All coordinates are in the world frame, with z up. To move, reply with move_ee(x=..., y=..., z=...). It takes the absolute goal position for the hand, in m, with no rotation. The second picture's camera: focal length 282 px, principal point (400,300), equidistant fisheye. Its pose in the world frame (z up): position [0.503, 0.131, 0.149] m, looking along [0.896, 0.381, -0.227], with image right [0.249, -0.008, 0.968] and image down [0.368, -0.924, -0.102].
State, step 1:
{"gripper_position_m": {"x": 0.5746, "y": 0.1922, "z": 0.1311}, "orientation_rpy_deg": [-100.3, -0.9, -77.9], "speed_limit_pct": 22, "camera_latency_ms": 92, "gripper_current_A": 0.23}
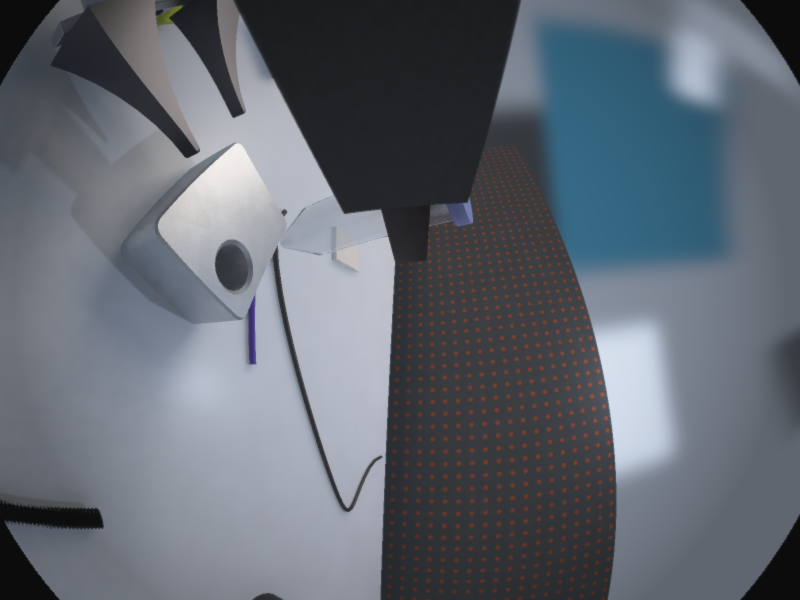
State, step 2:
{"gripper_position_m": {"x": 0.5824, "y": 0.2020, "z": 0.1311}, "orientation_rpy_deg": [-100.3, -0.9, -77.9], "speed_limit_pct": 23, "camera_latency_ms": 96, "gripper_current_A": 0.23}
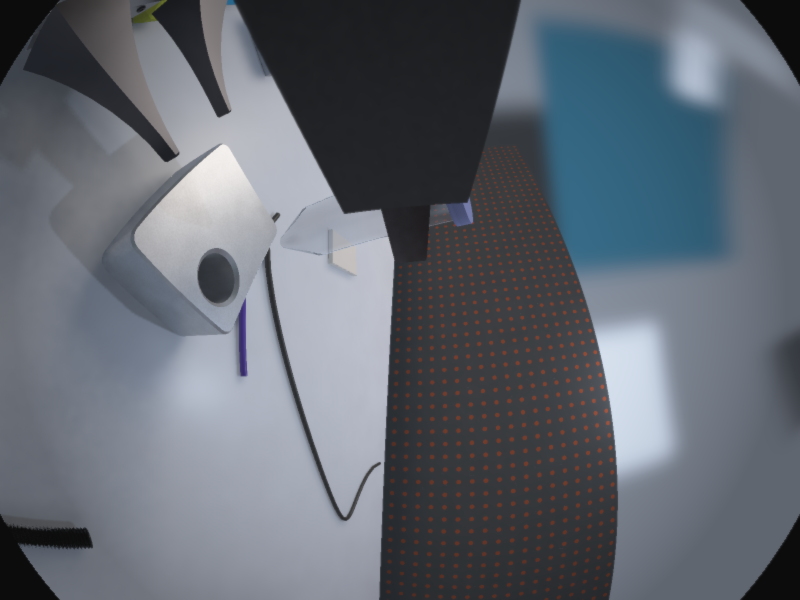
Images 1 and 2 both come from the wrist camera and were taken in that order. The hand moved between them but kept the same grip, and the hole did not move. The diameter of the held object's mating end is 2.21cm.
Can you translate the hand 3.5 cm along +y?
move_ee(x=0.5824, y=0.2370, z=0.1311)
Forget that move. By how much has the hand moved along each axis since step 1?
{"x": 0.0078, "y": 0.0098, "z": 0.0000}
